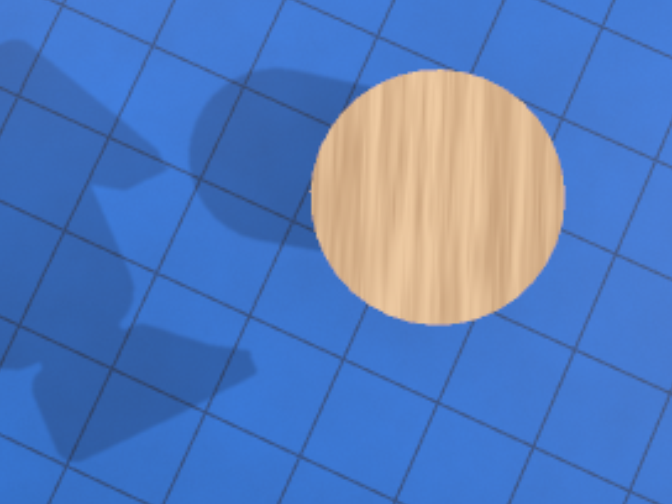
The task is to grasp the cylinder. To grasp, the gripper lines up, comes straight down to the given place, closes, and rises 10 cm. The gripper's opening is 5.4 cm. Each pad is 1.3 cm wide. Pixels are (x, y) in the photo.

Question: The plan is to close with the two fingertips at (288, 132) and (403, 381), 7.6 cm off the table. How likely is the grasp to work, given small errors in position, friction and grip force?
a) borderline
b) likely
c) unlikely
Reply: c
